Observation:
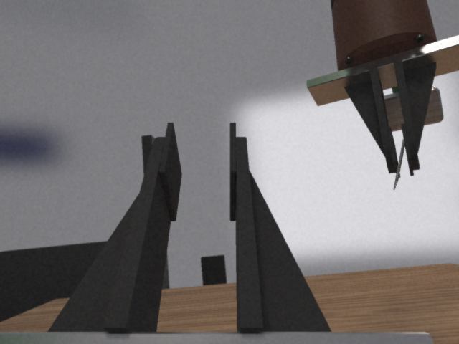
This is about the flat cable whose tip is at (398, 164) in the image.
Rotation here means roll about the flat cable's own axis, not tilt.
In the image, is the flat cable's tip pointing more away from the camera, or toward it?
toward

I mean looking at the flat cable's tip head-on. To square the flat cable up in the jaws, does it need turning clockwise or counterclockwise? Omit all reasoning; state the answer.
counterclockwise

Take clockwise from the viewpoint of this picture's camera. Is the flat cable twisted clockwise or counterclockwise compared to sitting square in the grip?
clockwise
